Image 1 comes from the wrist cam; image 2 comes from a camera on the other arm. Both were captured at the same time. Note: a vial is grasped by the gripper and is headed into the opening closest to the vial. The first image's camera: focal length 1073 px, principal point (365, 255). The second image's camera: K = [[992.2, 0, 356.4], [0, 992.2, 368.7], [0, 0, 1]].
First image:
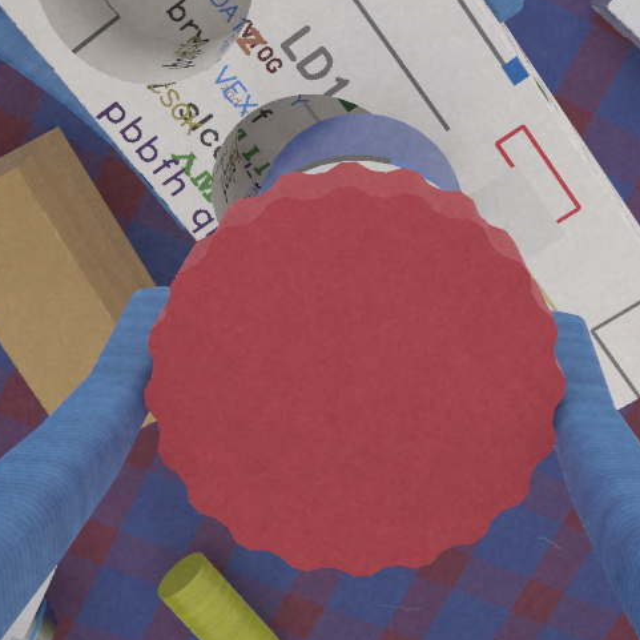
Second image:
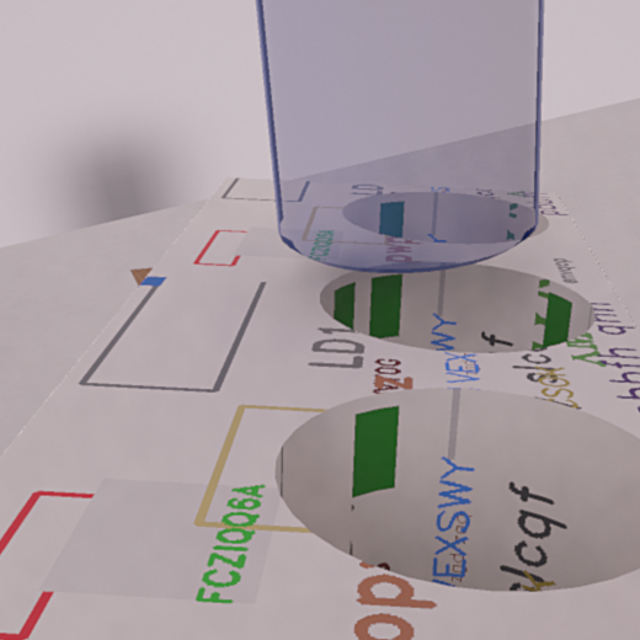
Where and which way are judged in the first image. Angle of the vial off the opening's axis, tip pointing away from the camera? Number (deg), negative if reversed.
7
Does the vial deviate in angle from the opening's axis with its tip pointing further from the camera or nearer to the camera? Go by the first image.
Further
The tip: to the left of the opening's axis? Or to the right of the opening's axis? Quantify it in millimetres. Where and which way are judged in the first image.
7.0 mm right
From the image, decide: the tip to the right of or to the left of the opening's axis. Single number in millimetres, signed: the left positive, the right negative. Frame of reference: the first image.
-7.0
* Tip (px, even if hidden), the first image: (361, 213)
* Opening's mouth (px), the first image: (312, 194)
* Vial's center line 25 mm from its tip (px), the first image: (359, 267)
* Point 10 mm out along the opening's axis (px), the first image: (307, 220)
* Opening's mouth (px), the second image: (456, 301)
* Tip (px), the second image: (407, 229)
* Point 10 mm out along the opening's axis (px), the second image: (463, 207)
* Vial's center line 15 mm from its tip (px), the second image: (402, 86)
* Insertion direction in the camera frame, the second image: [-0.04, 0.92, 0.39]
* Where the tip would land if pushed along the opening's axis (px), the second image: (404, 285)
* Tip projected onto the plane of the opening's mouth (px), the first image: (362, 197)
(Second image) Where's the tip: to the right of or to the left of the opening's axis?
Left
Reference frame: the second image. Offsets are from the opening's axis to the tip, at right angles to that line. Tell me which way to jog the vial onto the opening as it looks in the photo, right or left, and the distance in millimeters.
Right, 5.6 millimeters
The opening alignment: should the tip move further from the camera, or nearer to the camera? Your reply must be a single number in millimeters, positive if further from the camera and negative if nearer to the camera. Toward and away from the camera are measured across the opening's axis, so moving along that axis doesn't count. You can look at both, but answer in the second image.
-4.2
